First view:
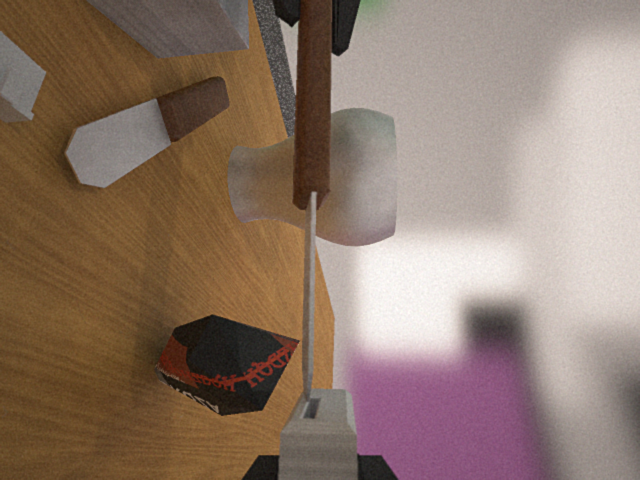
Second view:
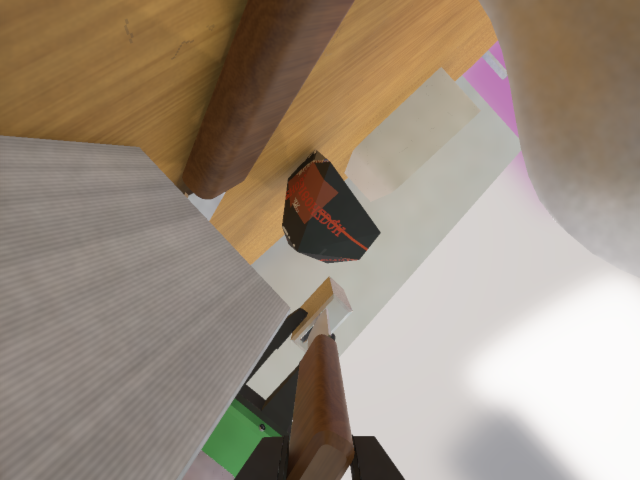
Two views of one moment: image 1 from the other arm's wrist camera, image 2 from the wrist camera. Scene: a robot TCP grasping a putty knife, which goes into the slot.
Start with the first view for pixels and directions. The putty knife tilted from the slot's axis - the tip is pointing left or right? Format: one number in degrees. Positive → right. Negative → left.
0
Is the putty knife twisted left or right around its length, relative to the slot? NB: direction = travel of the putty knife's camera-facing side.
right
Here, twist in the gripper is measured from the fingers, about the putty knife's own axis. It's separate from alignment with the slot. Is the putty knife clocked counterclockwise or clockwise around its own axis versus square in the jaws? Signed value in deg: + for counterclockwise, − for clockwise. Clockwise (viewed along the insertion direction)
-32
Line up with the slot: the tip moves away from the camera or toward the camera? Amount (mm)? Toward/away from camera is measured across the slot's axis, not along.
6.3 mm toward
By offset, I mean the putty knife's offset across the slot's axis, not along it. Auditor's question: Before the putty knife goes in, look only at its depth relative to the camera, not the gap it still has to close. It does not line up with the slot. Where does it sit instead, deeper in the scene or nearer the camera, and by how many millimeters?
Deeper in the scene, 6.3 mm
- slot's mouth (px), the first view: (312, 405)
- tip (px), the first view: (306, 397)
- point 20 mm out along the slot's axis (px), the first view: (313, 326)
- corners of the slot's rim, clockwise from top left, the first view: (310, 396), (320, 396), (314, 418), (302, 417)
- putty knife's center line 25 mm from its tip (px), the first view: (308, 306)
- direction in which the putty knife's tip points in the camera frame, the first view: [-0.01, 0.98, -0.22]
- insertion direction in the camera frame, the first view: [-0.01, 0.98, -0.22]
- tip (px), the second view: (318, 319)
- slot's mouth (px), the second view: (313, 328)
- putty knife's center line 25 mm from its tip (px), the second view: (318, 331)
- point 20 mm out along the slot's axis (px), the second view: (313, 339)
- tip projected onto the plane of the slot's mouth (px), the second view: (318, 319)
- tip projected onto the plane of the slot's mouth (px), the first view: (306, 400)
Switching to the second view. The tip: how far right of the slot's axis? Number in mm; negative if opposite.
2.5
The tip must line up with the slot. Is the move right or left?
left
